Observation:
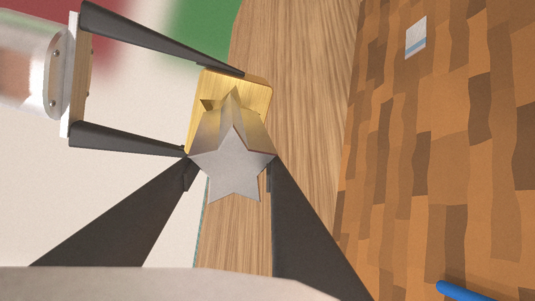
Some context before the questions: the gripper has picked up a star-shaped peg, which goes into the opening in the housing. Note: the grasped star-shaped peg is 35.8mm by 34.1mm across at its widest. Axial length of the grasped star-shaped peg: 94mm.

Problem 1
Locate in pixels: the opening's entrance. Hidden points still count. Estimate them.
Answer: (228, 116)
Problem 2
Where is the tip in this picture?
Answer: (230, 120)
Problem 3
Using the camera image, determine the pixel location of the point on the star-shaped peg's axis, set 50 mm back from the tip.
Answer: (232, 140)
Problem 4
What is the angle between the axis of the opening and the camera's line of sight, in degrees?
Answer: 13°
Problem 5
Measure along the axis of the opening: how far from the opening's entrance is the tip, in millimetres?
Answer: Hard to tell from nearly end-on: probably 11 to 36 mm. A side view would settle it.
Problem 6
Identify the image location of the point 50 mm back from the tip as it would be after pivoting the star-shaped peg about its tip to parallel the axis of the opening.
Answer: (230, 143)
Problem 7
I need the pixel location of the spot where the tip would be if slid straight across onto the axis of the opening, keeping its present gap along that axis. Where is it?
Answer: (228, 122)
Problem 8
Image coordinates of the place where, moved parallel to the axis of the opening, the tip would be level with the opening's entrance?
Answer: (230, 114)
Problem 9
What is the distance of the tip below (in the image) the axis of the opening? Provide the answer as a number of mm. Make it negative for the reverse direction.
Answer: -1.7
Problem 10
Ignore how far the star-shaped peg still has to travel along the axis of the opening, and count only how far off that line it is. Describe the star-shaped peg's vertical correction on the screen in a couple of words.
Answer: Move it down
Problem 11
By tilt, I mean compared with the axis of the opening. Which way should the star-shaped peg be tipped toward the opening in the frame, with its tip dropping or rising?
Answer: rising
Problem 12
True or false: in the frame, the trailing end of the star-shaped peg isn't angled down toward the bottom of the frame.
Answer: True
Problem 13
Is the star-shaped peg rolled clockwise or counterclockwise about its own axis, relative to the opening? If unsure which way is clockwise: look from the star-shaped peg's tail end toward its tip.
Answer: counterclockwise
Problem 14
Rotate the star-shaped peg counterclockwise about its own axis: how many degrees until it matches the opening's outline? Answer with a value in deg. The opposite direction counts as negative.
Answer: -15
